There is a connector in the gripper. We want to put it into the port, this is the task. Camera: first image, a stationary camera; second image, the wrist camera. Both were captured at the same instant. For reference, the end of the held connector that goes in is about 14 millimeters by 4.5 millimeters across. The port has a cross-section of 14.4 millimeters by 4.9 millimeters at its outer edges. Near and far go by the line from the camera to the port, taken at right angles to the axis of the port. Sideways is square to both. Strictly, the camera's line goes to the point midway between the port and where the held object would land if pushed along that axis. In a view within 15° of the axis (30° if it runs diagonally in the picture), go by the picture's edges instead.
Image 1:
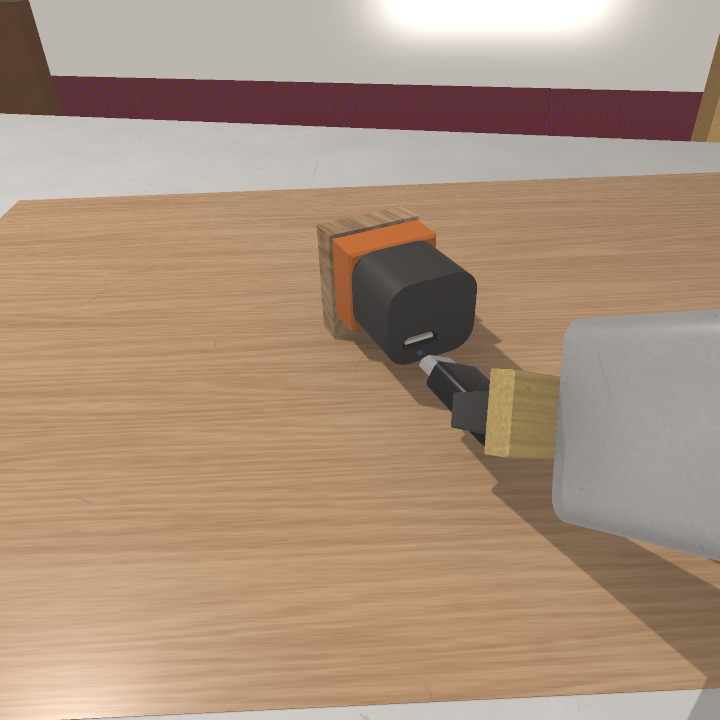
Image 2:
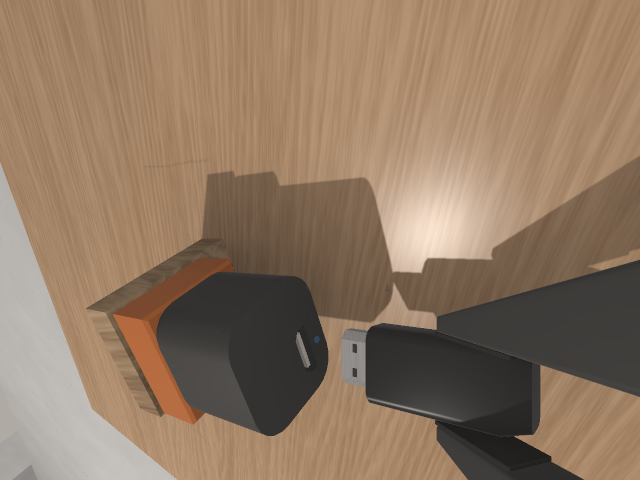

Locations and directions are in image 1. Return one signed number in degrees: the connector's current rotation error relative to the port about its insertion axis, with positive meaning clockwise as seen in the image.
26
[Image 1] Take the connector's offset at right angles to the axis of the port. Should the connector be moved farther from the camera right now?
No
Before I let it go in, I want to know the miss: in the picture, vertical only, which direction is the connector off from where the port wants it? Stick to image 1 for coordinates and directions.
Down
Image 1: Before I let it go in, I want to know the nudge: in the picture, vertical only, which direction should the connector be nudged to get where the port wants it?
Up
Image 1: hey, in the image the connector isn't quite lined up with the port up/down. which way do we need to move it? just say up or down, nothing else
up
